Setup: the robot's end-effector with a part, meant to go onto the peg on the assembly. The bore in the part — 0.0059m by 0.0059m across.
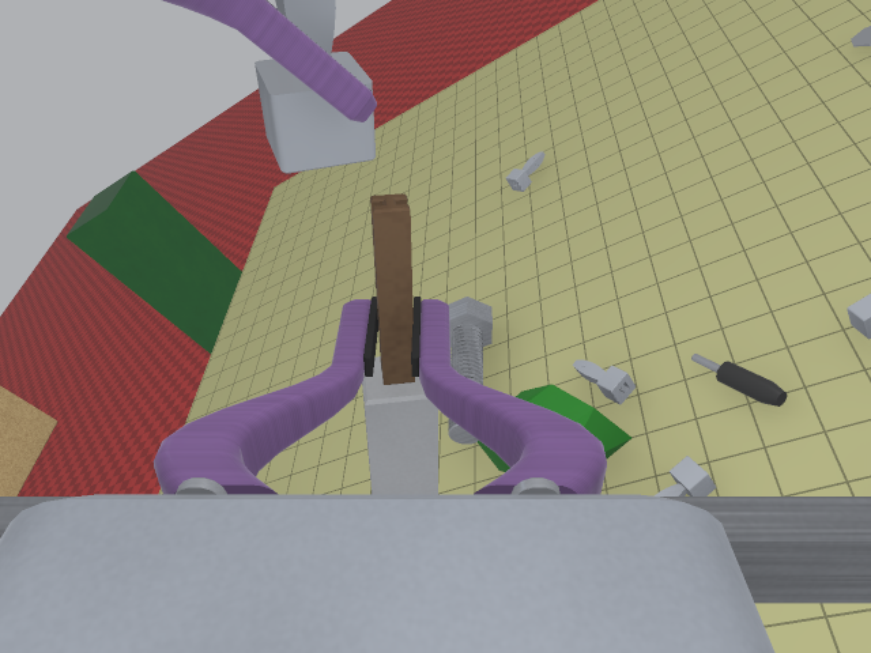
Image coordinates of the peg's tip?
(389, 201)
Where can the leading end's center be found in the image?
(320, 147)
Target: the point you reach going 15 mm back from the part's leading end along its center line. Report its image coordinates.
(308, 36)
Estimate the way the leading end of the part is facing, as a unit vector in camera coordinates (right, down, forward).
[-0.01, 0.77, 0.64]
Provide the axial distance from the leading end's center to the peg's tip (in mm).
8.0 mm
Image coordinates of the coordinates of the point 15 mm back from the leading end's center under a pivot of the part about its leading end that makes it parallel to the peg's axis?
(307, 34)
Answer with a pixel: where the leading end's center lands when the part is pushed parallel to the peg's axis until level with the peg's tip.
(325, 199)
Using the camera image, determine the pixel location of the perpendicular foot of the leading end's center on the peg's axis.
(387, 149)
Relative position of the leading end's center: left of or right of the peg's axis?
Left
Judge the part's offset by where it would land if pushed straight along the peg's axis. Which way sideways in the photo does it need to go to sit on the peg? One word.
right
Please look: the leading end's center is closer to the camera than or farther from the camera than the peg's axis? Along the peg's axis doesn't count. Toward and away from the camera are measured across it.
Farther
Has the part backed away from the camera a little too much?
Yes
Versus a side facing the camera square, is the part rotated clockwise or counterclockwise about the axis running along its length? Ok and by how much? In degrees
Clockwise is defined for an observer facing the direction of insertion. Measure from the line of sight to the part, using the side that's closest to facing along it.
Counterclockwise, 10 deg
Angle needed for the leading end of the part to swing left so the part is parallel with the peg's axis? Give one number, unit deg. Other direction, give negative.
0
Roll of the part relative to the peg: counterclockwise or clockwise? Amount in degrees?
Counterclockwise, 12 deg
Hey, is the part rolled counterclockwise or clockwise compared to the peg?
Counterclockwise
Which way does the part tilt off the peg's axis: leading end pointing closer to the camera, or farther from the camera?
Farther
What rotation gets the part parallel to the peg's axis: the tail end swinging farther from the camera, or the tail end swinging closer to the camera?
Farther
